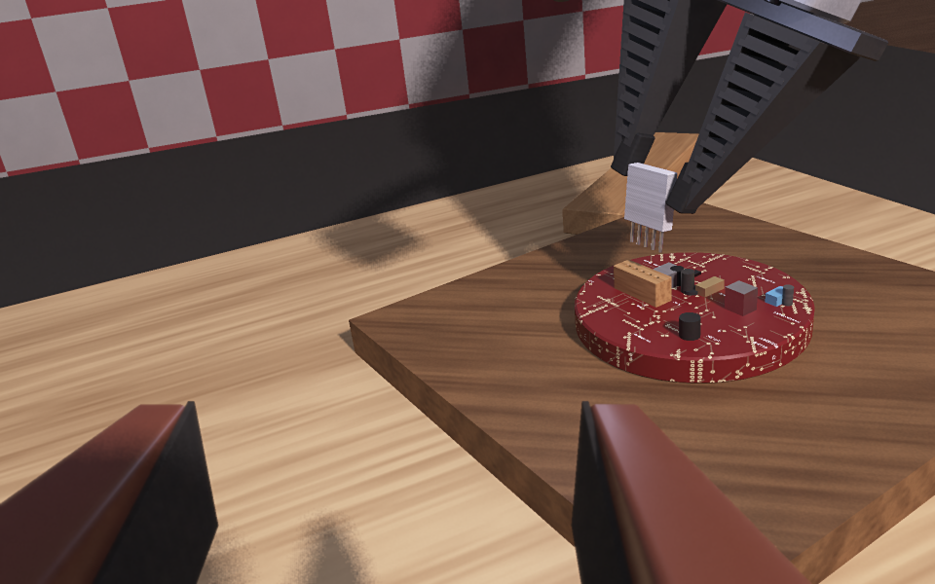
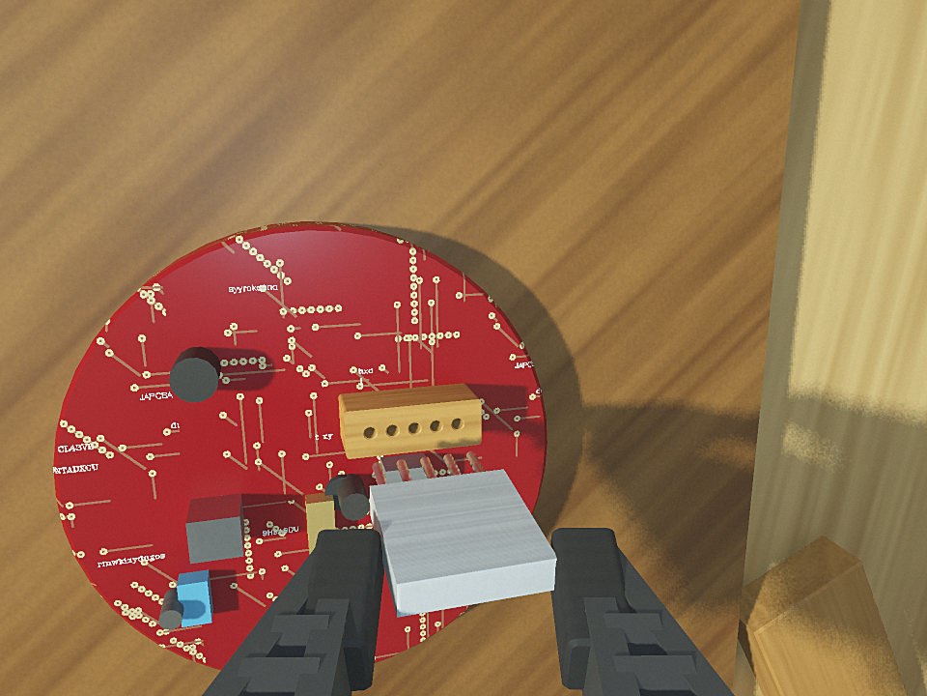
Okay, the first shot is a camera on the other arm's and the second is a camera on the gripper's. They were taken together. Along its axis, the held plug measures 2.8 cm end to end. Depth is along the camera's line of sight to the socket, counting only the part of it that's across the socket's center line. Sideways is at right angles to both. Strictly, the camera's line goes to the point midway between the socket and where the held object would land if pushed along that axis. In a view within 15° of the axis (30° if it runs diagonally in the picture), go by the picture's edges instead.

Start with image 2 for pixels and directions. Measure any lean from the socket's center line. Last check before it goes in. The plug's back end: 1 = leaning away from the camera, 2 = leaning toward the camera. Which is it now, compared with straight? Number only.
1
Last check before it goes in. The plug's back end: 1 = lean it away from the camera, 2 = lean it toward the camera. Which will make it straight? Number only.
2
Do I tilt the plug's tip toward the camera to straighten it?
No.
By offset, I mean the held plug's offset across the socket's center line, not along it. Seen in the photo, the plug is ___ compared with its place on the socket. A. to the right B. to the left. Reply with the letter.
B
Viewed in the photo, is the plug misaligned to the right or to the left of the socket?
Left
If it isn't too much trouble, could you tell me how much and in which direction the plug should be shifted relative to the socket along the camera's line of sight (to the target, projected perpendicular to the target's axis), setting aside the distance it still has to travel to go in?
1.2 mm toward the camera
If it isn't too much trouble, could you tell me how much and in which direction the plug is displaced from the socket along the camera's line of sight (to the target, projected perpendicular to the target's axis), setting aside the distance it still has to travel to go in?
1.2 mm away from the camera
